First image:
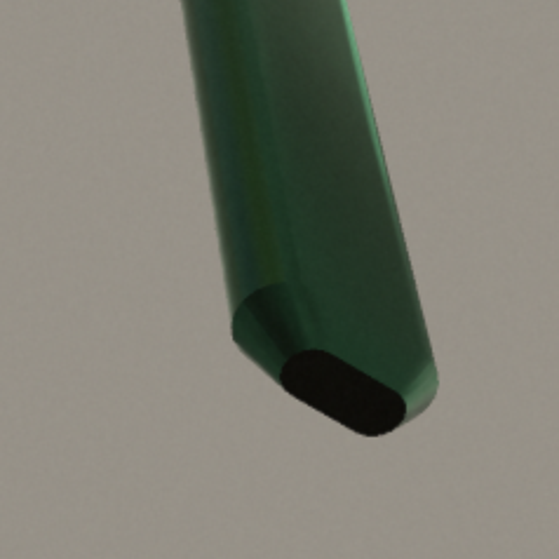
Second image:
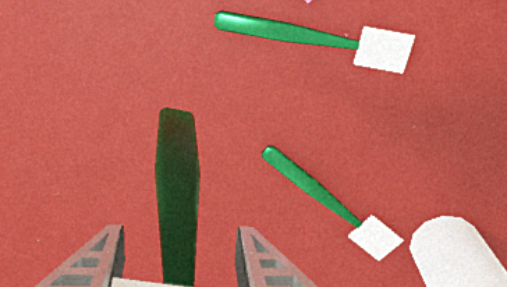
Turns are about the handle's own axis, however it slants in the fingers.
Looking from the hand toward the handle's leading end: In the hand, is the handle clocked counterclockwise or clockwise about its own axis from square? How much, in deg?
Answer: 10° clockwise
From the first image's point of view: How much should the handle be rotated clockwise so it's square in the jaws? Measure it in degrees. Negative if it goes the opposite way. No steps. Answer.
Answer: 10
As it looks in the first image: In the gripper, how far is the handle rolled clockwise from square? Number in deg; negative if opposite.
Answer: -10
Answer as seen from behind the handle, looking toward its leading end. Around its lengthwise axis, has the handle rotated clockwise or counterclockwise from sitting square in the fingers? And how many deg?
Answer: 10° clockwise
